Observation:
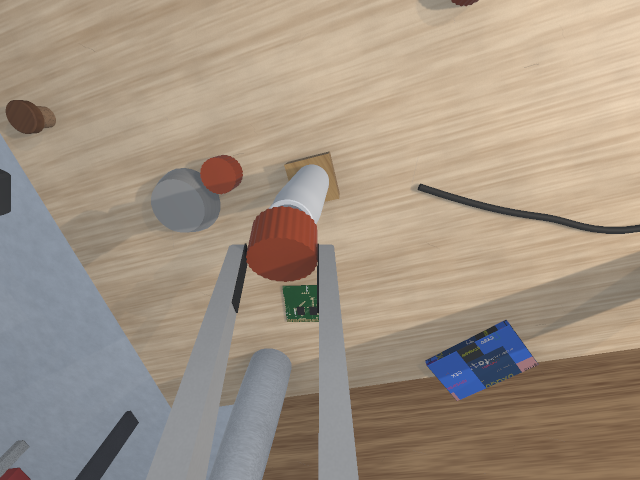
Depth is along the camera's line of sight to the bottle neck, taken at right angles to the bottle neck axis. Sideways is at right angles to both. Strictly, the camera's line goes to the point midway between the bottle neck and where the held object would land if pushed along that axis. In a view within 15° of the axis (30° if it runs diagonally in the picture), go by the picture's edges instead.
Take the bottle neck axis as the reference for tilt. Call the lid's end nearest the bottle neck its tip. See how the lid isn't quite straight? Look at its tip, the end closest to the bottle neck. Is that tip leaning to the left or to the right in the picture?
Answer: Left
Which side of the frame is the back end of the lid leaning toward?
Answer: Right
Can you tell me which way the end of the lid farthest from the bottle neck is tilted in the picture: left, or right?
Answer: Right
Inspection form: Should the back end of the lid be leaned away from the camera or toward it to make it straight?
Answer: The back end should be leaned 21° toward the camera.
